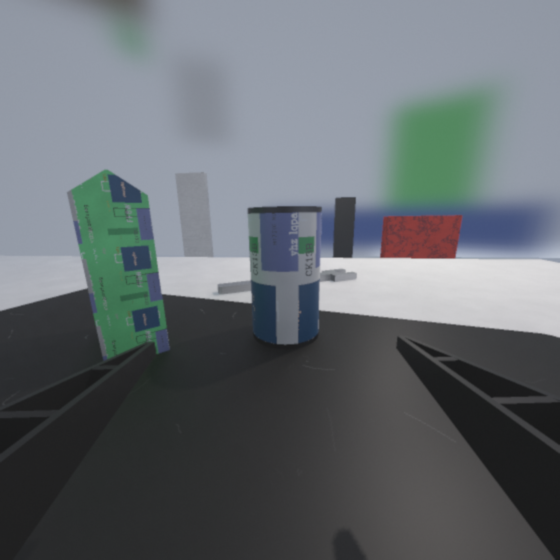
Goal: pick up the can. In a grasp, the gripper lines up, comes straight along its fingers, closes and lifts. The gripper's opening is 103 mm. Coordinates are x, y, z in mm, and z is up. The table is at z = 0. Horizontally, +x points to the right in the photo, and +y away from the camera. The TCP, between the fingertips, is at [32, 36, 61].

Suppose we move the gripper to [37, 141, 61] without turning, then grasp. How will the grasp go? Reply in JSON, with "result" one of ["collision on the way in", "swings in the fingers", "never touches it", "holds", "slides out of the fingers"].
{"result": "slides out of the fingers"}

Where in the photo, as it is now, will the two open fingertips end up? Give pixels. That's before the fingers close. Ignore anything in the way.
[223, 282] and [345, 280]

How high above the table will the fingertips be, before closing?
61 mm
